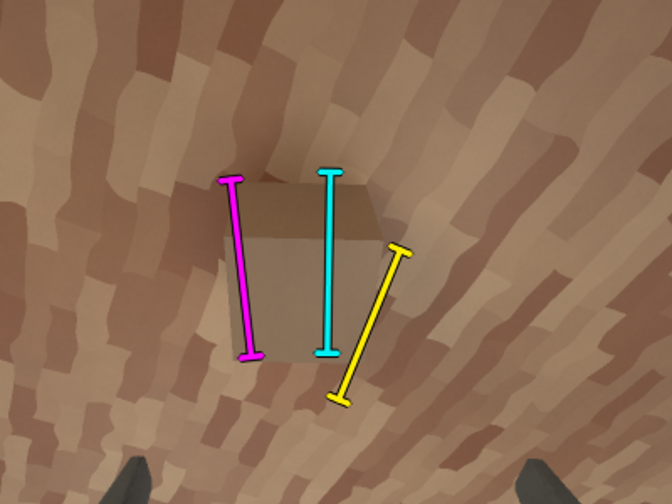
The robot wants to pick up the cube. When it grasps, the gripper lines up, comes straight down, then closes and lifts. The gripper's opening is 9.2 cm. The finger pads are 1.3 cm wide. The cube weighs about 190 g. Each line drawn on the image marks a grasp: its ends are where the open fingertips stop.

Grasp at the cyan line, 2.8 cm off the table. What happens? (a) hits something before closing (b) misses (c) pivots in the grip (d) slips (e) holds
e
